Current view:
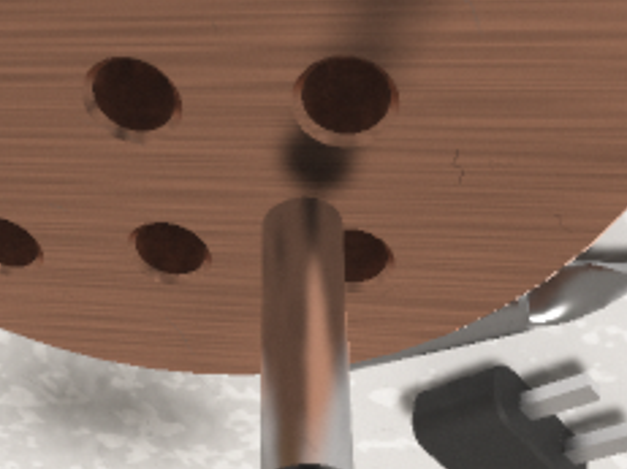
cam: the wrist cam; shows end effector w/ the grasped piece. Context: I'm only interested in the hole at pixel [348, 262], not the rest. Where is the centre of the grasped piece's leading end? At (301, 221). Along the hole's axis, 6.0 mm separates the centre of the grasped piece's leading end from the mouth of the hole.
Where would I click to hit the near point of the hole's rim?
(354, 235)
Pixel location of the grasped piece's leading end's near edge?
(305, 197)
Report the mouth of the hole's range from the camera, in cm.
17.8 cm
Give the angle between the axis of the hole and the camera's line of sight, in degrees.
47
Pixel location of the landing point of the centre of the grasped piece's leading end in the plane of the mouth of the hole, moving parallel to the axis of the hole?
(307, 194)
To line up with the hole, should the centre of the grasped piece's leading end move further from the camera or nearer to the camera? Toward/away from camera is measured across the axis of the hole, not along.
further
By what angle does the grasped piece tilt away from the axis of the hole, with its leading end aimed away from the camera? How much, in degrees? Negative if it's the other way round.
-1
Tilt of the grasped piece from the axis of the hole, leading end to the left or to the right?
left
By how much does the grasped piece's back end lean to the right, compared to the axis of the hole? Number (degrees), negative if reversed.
9
